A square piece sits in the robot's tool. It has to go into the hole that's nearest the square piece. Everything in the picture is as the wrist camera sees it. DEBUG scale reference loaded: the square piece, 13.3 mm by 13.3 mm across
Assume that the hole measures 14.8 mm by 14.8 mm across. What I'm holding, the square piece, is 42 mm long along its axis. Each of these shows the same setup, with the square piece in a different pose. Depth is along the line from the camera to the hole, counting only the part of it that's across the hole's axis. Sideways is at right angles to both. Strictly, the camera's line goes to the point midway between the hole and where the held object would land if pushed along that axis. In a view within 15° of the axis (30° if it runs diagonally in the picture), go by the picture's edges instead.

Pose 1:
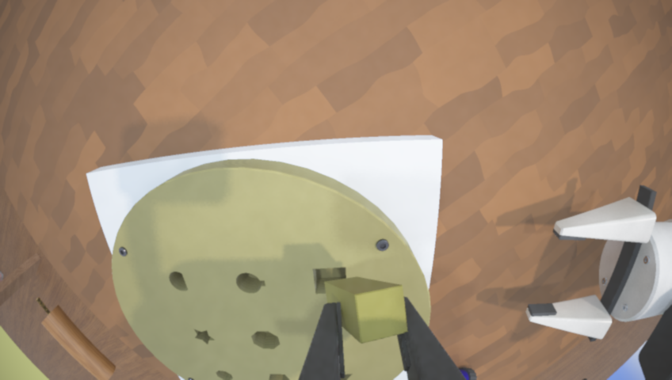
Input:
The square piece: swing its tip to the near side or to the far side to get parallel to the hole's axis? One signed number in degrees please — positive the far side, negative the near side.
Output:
-32.4
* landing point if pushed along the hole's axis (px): [340, 270]
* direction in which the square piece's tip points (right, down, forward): [-0.22, 0.22, 0.95]
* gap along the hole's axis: 17.2 mm

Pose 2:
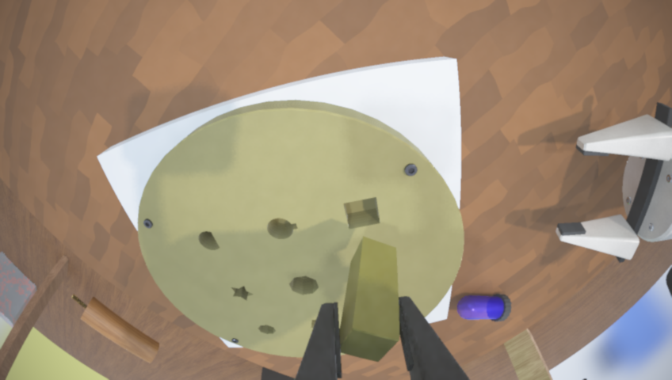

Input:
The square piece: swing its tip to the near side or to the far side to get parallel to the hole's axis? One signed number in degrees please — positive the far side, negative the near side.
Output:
-6.3
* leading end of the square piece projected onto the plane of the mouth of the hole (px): [364, 215]
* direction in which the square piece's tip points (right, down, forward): [0.15, -0.45, 0.88]
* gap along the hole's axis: 25.7 mm

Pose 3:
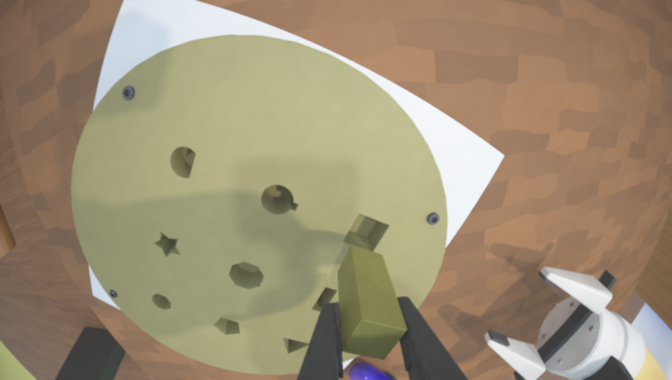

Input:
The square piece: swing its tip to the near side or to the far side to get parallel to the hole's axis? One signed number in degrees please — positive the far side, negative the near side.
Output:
-8.0
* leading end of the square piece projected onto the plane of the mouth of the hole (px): [355, 246]
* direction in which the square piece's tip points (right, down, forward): [-0.02, -0.30, 0.95]
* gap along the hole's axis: 11.5 mm

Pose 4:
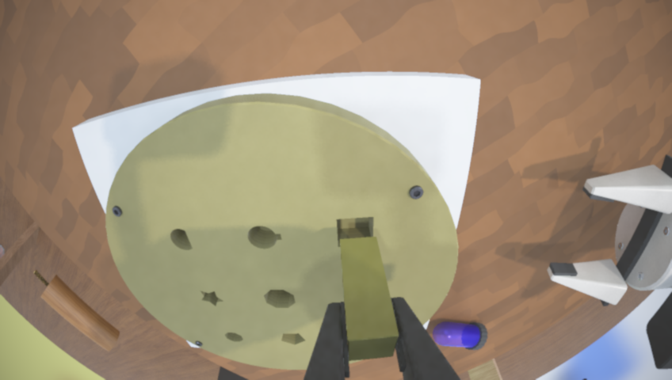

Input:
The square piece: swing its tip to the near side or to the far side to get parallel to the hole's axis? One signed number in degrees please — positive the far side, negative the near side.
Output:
0.0
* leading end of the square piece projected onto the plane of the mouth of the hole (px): [355, 232]
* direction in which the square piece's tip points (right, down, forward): [-0.03, -0.52, 0.85]
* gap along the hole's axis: 11.1 mm

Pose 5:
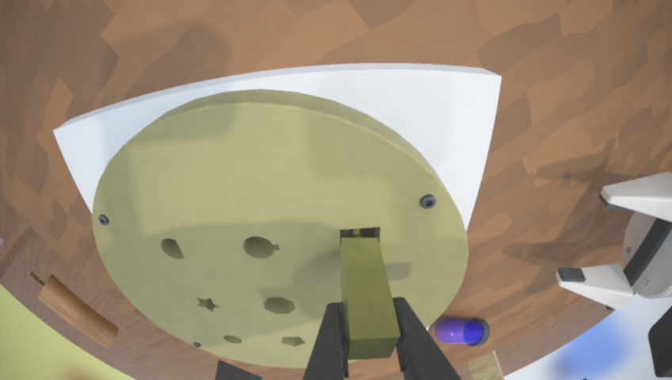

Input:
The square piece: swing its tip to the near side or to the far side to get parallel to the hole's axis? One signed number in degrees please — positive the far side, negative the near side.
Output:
-4.2
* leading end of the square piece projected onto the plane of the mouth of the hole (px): [357, 247]
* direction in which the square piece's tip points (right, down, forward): [-0.03, -0.52, 0.85]
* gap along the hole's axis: 1.5 mm

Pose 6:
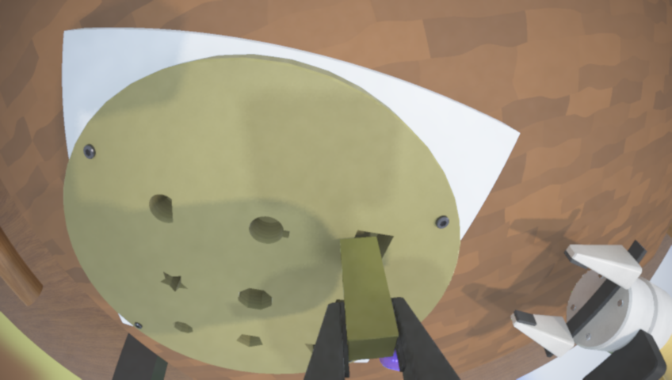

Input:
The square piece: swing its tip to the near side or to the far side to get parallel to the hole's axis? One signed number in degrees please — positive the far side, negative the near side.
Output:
-1.7
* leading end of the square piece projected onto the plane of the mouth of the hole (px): [357, 249]
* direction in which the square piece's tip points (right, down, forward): [-0.03, -0.52, 0.85]
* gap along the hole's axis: 0.6 mm

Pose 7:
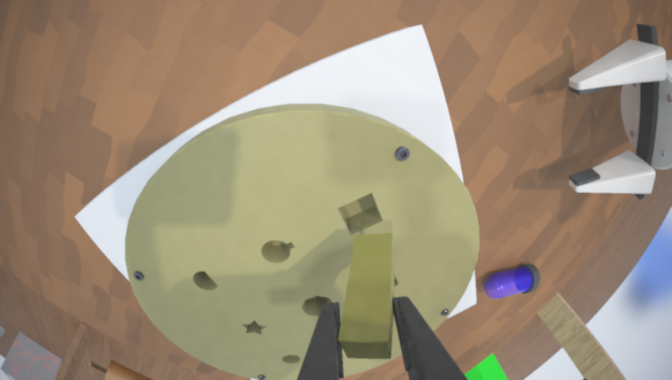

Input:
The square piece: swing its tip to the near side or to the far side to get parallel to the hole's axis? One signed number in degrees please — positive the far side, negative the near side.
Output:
1.3
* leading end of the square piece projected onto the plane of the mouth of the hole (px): [366, 225]
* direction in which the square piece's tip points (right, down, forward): [0.16, -0.59, 0.79]
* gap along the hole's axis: 14.4 mm

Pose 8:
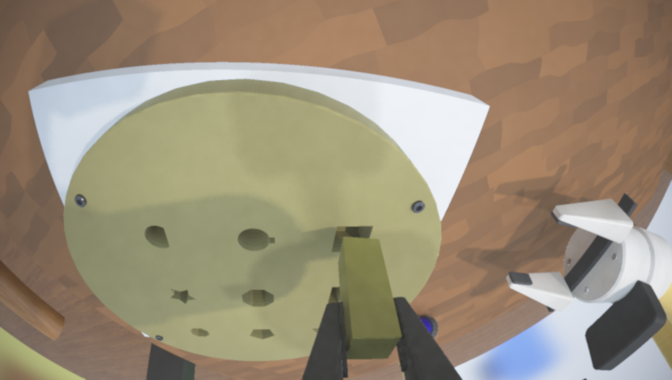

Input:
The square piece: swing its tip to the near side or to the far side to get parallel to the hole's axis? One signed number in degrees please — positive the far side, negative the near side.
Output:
-8.3
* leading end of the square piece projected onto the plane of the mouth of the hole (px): [352, 235]
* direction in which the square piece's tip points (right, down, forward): [-0.03, -0.52, 0.85]
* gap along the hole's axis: 8.4 mm
